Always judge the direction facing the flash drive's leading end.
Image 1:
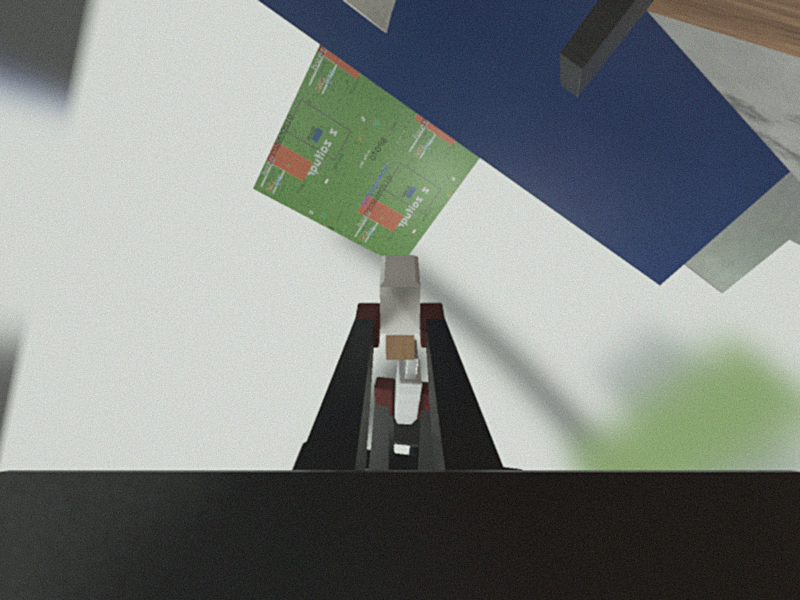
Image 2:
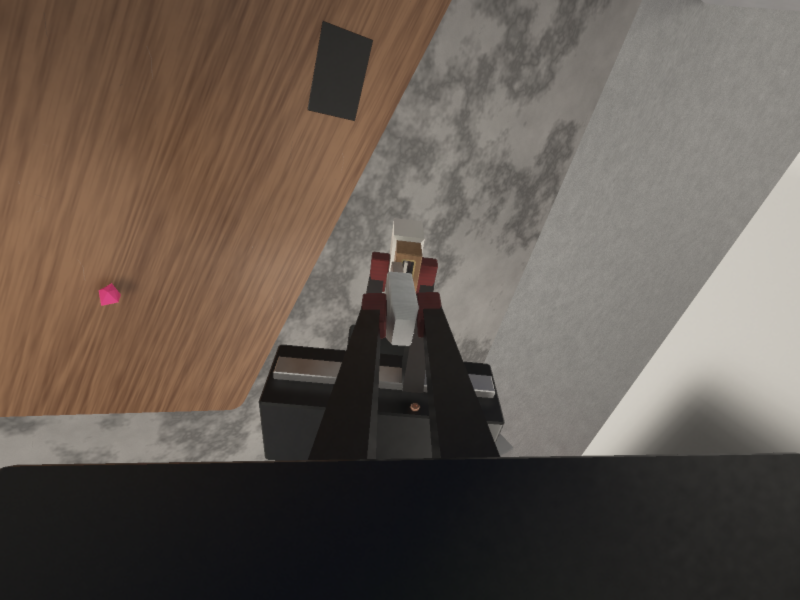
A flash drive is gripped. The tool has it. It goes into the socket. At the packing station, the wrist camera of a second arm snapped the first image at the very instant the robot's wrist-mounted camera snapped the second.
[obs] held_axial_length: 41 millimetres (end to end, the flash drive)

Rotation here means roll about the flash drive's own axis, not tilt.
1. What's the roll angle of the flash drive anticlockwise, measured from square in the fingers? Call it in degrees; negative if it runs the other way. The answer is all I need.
+9.3
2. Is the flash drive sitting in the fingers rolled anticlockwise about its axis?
Yes
